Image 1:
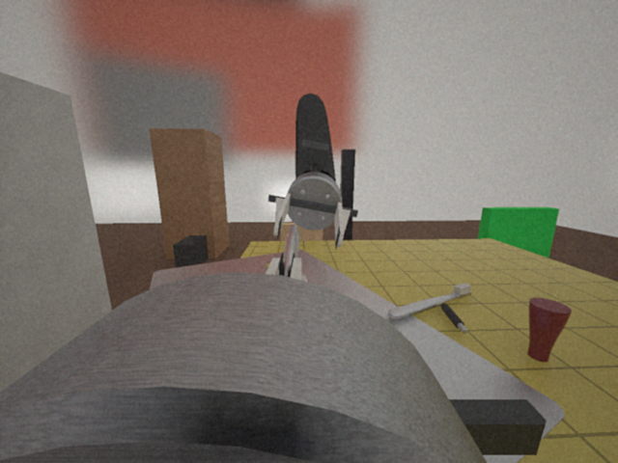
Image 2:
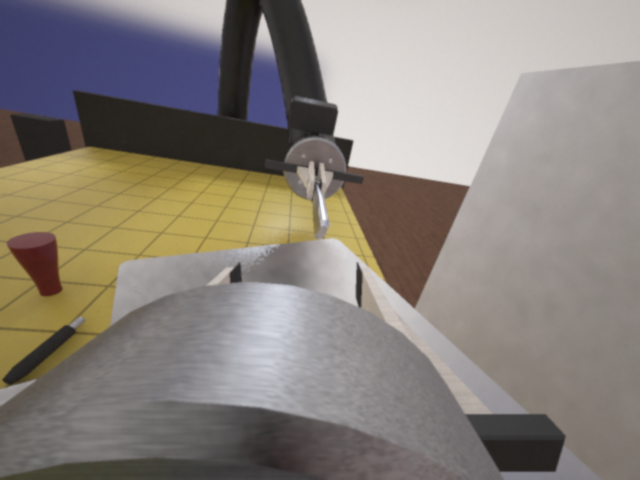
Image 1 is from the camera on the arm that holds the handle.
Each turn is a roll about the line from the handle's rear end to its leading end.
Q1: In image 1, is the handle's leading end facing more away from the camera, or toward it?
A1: away
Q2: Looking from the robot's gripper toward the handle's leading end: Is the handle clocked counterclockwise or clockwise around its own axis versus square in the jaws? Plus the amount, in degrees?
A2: 14° counterclockwise
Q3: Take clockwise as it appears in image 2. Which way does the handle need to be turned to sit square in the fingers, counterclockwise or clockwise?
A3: counterclockwise
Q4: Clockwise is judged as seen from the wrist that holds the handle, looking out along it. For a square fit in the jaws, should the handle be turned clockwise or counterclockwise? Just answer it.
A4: clockwise
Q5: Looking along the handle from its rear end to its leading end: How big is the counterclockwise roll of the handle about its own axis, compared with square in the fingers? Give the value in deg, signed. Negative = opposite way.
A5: 14
